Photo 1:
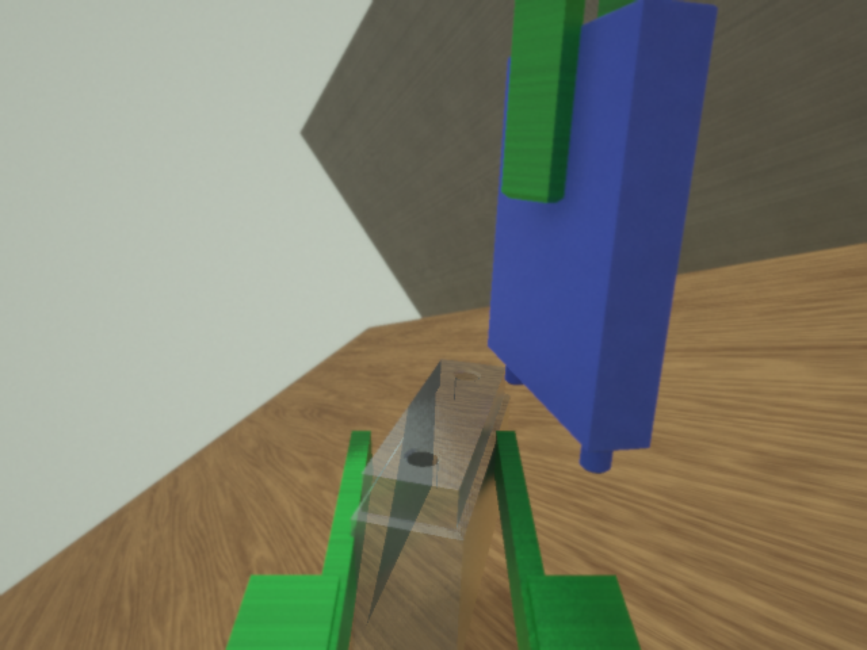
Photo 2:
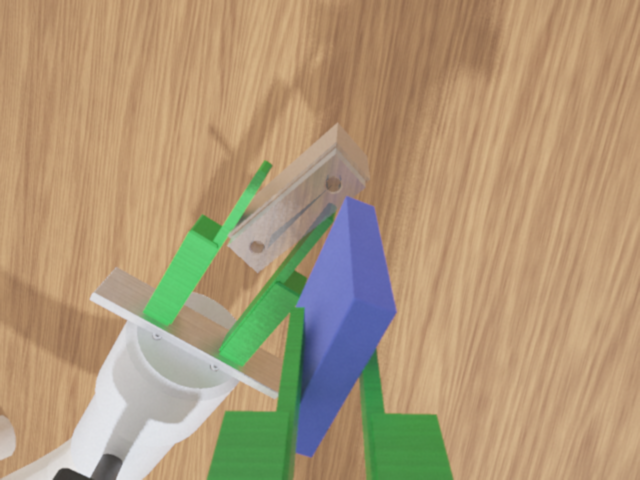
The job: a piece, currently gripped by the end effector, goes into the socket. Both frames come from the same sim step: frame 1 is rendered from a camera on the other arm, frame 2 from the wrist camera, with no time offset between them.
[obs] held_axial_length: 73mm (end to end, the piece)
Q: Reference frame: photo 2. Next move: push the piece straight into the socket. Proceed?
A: Not yet. Roll the piece 26° clockwise, as seen from its rear end. Shift the piece 17.0 mm to the left and 13.0 mm nearer to the camera. Then slide it straight in.
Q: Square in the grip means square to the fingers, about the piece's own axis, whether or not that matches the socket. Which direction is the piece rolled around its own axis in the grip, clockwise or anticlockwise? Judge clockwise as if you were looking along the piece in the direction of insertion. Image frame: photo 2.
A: clockwise
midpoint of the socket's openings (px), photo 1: (448, 410)
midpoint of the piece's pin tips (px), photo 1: (549, 418)
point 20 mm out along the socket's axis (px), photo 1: (452, 321)
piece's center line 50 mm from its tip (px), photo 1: (574, 171)
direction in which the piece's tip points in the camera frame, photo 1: [-0.04, 0.96, 0.27]
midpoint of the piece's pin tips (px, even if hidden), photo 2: (331, 253)
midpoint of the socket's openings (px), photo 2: (293, 217)
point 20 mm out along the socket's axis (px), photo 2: (287, 241)
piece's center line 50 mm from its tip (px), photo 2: (331, 331)
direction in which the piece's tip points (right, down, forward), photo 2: [0.03, -0.45, 0.89]
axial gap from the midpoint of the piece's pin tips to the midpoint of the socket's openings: 0.9 mm
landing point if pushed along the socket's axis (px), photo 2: (331, 252)
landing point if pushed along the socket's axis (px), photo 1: (548, 422)
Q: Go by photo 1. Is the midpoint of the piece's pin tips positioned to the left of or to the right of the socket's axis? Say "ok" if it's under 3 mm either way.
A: right
